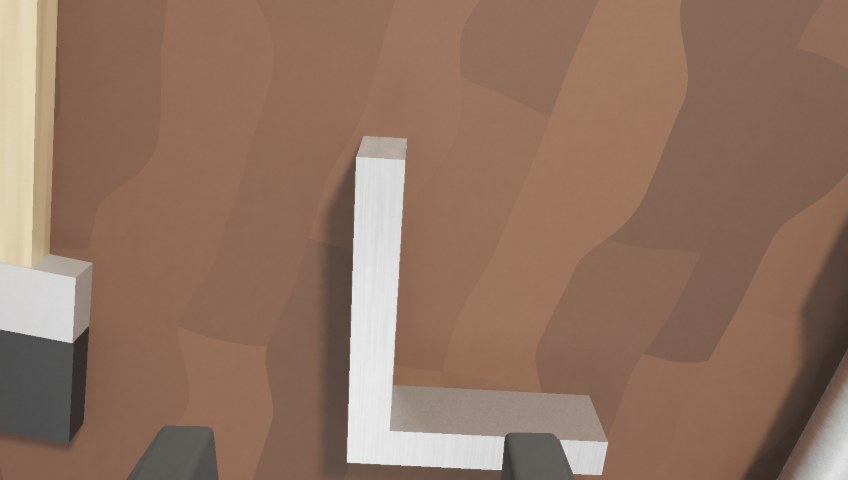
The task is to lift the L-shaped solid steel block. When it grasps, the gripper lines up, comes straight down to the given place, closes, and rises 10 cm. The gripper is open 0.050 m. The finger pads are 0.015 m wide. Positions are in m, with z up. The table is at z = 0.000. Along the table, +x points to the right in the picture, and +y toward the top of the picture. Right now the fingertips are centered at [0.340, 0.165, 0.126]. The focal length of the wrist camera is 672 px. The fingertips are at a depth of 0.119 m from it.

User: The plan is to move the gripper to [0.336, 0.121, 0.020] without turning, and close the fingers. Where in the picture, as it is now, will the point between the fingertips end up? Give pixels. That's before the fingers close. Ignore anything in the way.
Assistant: [379, 364]

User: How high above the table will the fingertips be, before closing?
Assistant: 0.020 m

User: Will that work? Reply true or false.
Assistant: true
